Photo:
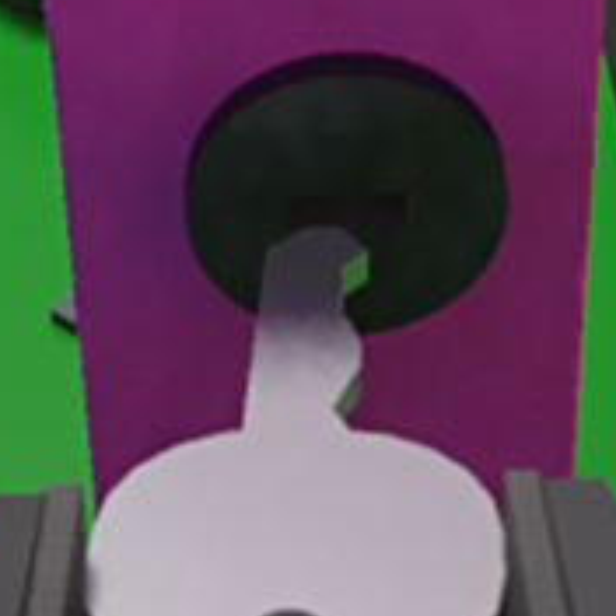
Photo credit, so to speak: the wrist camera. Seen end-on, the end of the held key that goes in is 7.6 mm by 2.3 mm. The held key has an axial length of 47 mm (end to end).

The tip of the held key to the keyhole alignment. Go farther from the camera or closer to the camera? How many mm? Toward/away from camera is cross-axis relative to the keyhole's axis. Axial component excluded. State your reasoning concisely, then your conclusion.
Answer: Tip at (324, 241), keyhole at (347, 211)
Gap along the axis ≈ 3.7 mm
Pushed straight in, it lands at (322, 209)
Its miss has a component of 3.7 px closer to the camera
Scale that way ≈ 11.3 px/mm
Offset = 3.7 / 11.3 = 0.3 mm
Answer: Farther, 0.3 mm
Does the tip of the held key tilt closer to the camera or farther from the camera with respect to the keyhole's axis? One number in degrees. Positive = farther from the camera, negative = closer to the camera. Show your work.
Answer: If it were straight, the held key would be seen about 38° from end-on
It's seen about 31° from end-on
Its tail end leans 38 - 31 = 7° closer to the camera, so its tip points farther from the camera
Answer: 7
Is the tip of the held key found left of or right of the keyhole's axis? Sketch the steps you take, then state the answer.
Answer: Tip at (324, 241), keyhole at (347, 211)
Gap along the axis ≈ 3.7 mm
Pushed straight in, it lands at (322, 209)
Its miss has a component of 24.6 px left
Scale that way ≈ 14.12 px/mm
Offset = 24.6 / 14.12 = 1.7 mm
Answer: Left
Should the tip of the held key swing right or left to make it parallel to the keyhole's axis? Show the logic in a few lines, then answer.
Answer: Tip at (324, 241)
30 mm back along its center line: (301, 507)
If it were straight, that would be at (345, 554)
The difference has a component of 39.3 px left
At about 17.2 px/mm, that's 39.3 / 17.2 = 2.3 mm
Its tail end leans asin(2.3 / 30) = 4° that way, so its tip points right
Answer: Left
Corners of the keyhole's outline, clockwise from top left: (288, 196), (406, 192), (405, 226), (289, 230)
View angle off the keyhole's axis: 37°
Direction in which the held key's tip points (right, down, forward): [0.03, -0.46, 0.89]
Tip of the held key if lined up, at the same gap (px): (349, 243)
